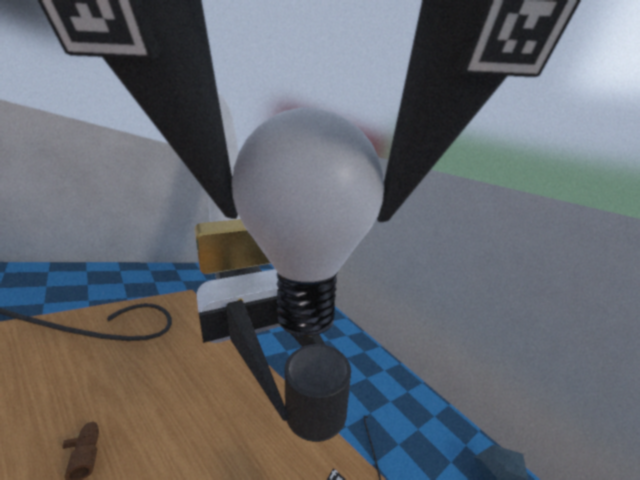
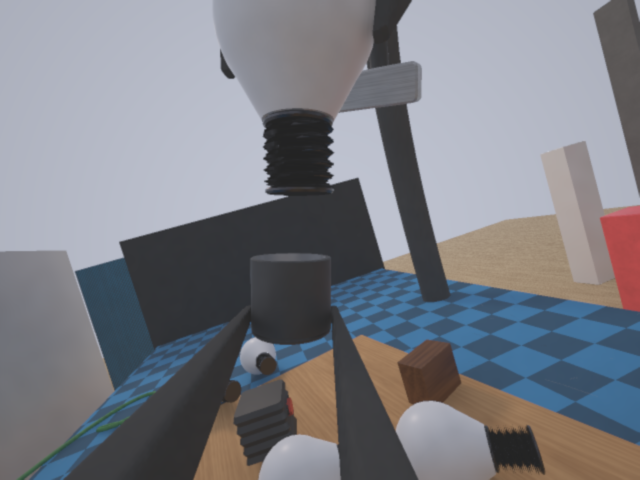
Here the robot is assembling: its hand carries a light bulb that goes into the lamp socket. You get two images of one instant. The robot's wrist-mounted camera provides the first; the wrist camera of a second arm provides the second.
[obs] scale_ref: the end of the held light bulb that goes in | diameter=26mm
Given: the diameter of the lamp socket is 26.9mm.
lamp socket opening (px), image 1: (317, 367)
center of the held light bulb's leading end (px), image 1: (306, 319)
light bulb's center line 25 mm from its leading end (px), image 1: (307, 269)
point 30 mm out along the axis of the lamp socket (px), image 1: (320, 314)
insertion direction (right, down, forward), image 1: [-0.04, 0.93, 0.37]
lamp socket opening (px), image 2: (291, 256)
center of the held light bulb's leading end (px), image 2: (299, 193)
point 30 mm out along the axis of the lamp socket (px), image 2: (291, 179)
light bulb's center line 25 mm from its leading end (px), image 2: (298, 123)
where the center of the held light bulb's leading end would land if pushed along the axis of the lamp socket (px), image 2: (299, 258)
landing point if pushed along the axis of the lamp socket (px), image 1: (305, 360)
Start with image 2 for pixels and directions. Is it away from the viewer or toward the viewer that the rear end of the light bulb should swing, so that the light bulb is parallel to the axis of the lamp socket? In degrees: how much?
away, 2°
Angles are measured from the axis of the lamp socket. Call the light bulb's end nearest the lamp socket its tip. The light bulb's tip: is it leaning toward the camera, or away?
away
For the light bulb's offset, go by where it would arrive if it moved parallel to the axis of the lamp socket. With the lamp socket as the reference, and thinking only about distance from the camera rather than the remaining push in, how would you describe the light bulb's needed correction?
Further from the camera
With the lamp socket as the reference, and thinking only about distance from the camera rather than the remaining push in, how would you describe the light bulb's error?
Closer to the camera than the target
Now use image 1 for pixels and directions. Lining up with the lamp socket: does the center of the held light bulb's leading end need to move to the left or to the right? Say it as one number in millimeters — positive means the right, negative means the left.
+6
